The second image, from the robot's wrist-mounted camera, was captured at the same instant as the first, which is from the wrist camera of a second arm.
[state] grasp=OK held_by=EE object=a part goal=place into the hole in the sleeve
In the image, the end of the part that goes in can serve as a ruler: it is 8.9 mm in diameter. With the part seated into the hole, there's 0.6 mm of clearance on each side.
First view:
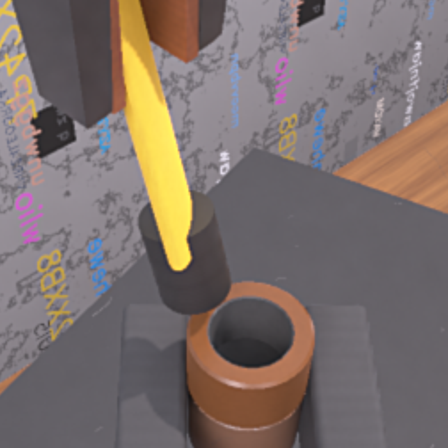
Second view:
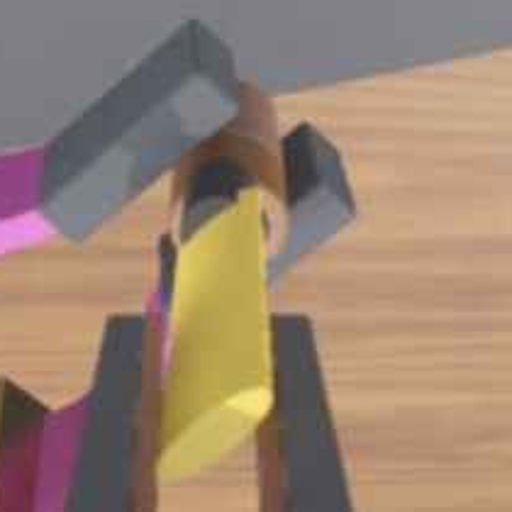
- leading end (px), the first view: (196, 289)
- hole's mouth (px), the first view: (250, 331)
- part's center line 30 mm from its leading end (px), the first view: (138, 80)
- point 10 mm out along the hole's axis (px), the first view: (255, 281)
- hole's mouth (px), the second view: (229, 227)
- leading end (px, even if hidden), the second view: (220, 190)
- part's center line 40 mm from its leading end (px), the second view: (213, 381)
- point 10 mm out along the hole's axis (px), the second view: (230, 283)
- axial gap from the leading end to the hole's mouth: 2.3 mm
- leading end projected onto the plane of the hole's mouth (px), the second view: (220, 178)
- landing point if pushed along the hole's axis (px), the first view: (196, 300)
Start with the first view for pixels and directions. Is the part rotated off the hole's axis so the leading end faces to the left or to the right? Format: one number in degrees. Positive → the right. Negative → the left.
12
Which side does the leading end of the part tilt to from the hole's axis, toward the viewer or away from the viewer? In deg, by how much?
toward, 8 deg
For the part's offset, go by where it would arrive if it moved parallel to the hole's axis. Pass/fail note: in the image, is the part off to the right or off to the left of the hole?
Off to the left
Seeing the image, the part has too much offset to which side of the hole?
The left
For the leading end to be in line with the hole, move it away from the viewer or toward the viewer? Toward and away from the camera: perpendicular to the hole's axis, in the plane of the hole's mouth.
toward
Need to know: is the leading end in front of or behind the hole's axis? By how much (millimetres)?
behind, 4.1 mm
